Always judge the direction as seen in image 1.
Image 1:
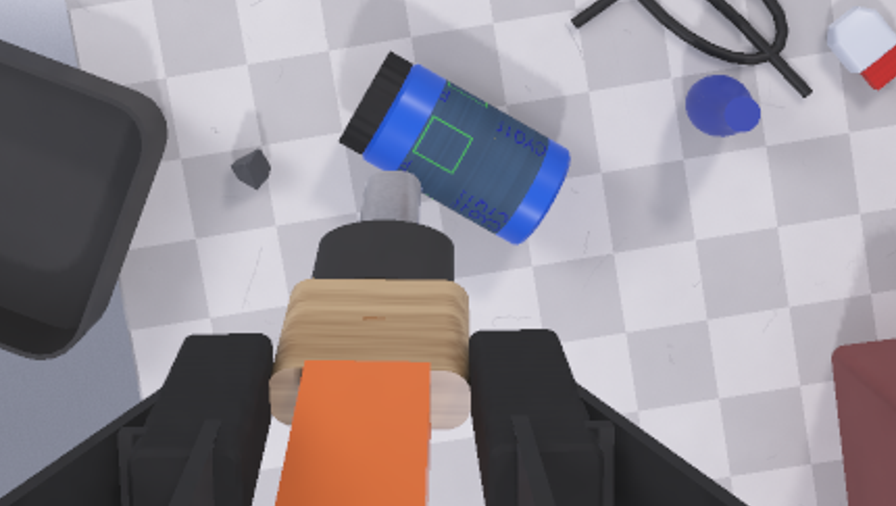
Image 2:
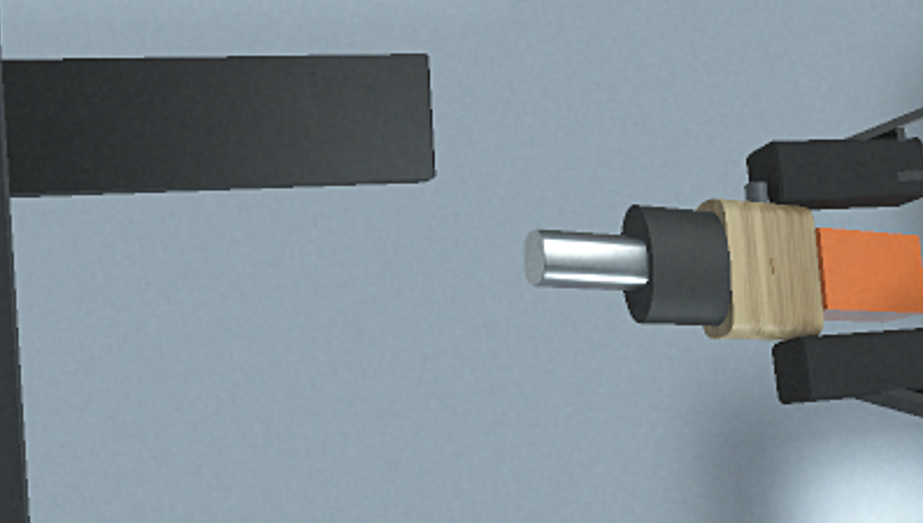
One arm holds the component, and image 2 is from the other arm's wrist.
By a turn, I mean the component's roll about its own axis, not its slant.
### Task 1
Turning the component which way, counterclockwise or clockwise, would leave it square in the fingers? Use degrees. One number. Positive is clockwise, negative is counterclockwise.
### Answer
0
